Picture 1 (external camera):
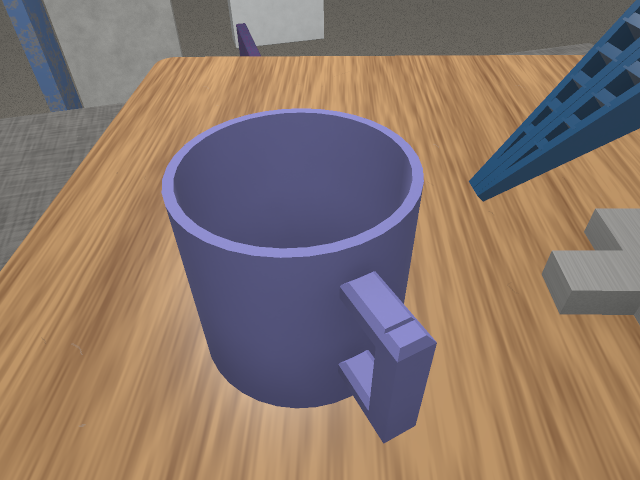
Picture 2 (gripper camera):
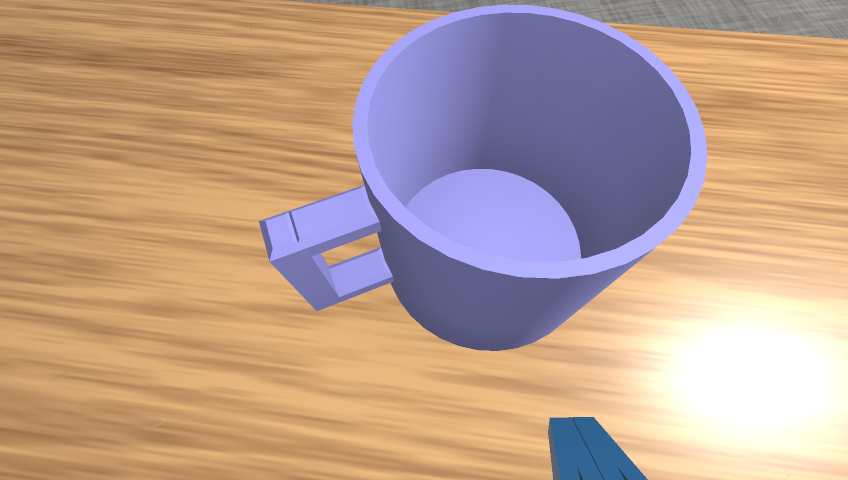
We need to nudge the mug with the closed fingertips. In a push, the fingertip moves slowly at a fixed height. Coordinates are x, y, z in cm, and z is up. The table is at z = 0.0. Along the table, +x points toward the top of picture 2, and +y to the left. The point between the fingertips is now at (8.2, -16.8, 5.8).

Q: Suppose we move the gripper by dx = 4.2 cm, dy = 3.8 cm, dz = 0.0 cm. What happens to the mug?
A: It slides, and turns clockwise by about 15° (seen from above).

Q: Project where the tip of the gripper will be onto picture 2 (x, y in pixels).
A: (397, 247)

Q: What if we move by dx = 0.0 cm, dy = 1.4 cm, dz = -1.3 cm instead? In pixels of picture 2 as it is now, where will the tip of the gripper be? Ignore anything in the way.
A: (495, 425)

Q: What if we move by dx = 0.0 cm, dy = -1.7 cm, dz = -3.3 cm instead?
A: (594, 426)

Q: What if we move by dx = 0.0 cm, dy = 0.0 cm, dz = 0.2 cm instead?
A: (571, 424)
